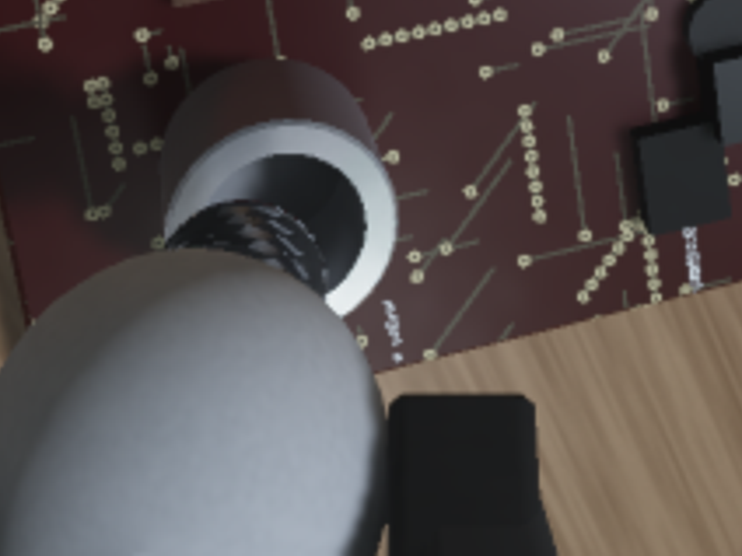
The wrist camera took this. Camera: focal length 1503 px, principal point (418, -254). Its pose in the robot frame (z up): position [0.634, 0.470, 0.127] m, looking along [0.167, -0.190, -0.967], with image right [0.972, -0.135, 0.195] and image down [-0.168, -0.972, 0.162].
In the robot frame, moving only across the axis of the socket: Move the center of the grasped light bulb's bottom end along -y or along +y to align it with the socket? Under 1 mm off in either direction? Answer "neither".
-y
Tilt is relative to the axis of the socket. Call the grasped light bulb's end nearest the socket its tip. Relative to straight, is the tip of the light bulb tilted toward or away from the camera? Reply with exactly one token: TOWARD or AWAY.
AWAY
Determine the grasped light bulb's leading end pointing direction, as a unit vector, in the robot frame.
[0.17, -0.18, -0.97]
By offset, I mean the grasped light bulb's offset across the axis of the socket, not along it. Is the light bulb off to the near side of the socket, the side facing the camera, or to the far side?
near
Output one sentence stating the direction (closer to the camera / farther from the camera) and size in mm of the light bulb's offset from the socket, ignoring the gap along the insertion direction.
The light bulb is 3 mm closer to the camera.
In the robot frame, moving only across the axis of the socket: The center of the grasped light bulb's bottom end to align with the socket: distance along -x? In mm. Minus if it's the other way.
-4
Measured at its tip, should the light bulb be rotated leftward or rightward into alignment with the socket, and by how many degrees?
Leftward, 9.5°
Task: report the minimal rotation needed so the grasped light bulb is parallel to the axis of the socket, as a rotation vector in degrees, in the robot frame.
[10, 10, 0]
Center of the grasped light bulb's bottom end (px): (242, 283)
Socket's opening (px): (283, 232)
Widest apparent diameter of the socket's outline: 171 px
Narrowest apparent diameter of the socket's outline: 153 px
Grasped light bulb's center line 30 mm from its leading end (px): (182, 472)
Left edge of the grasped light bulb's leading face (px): (158, 299)
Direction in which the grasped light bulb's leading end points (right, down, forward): [0.00, -0.01, 1.00]
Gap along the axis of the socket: 12 mm
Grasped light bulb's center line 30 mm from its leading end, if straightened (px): (283, 540)
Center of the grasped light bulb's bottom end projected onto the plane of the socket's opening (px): (231, 212)
